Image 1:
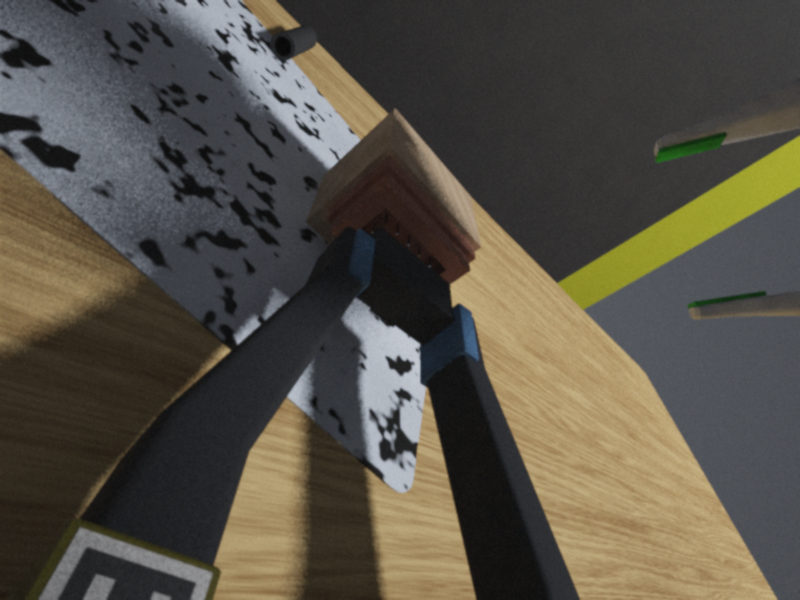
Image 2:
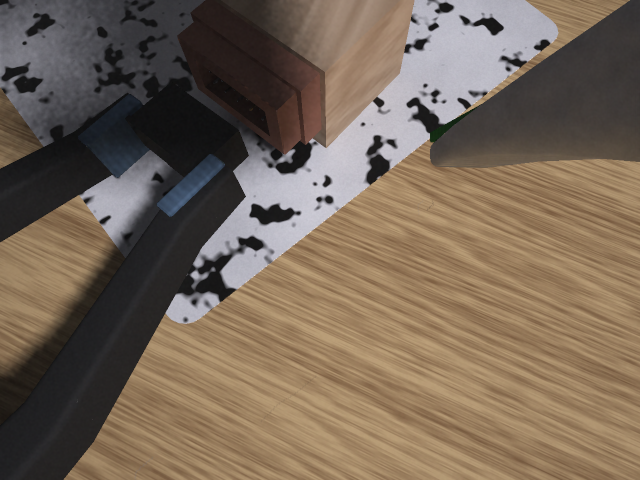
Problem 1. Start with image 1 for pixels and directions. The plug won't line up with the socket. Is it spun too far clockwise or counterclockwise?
It's spun 5° too far counterclockwise.
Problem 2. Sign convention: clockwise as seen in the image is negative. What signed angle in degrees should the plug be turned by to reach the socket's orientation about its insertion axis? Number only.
-5
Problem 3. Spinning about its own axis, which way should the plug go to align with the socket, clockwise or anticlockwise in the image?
It should go clockwise.
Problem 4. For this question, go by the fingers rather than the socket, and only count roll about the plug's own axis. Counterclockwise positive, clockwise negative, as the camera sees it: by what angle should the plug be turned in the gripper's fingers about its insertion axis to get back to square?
3°
